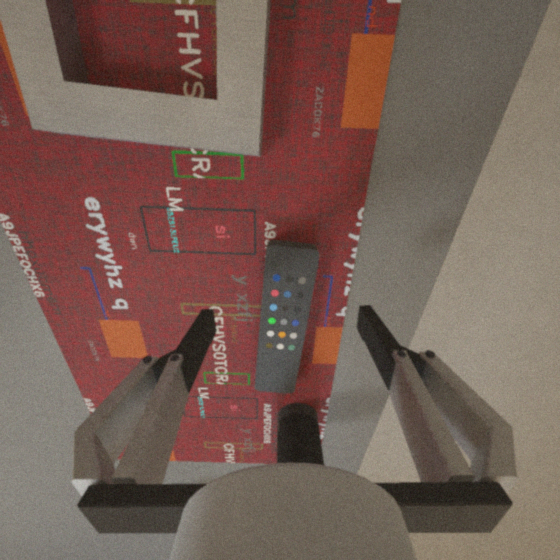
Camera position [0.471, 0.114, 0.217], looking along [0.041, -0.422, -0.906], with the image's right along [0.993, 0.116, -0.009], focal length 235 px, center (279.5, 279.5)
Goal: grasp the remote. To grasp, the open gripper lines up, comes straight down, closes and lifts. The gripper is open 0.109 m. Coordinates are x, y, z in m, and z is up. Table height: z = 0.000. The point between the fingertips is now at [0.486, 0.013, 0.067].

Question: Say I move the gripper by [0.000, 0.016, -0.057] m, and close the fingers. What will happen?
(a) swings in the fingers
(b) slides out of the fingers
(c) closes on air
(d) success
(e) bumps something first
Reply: d

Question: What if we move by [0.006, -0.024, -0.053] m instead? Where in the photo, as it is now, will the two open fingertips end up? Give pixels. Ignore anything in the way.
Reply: [234, 310] and [341, 307]

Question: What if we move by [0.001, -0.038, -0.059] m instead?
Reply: [230, 317] and [332, 314]

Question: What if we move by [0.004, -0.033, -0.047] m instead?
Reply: [231, 320] and [339, 317]

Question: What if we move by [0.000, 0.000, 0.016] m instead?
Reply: [209, 332] and [364, 329]

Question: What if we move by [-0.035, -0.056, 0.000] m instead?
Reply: [174, 369] and [300, 367]

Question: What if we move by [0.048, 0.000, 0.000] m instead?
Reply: [277, 326] and [419, 323]

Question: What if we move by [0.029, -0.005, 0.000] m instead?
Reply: [252, 328] and [392, 325]

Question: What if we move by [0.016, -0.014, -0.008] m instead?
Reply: [236, 330] and [369, 327]
